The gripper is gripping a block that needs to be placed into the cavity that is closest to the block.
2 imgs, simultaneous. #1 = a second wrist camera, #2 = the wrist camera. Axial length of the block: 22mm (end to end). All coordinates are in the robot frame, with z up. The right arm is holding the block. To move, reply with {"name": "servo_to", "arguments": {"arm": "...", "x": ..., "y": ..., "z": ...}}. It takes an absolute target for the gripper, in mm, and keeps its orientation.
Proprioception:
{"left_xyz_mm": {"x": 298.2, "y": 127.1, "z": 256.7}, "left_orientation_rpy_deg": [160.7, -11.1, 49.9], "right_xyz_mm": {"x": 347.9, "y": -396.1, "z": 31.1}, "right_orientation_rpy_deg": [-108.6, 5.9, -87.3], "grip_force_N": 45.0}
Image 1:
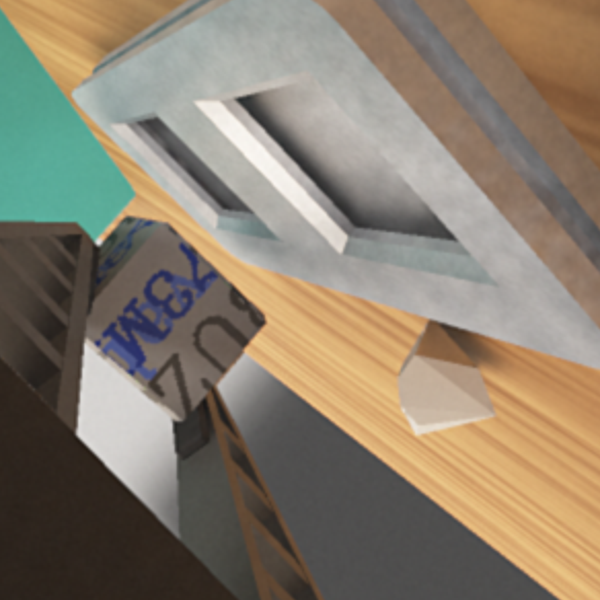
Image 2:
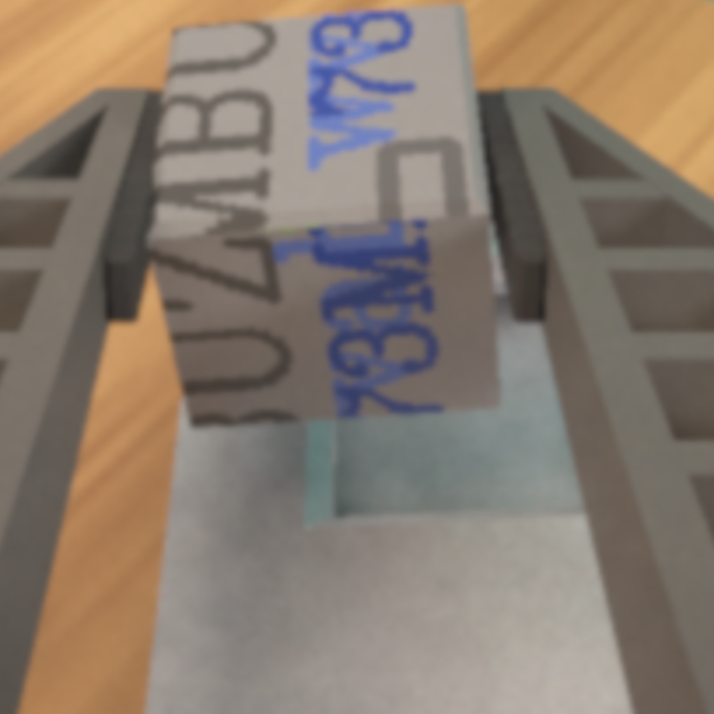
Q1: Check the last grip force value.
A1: 45.0 N
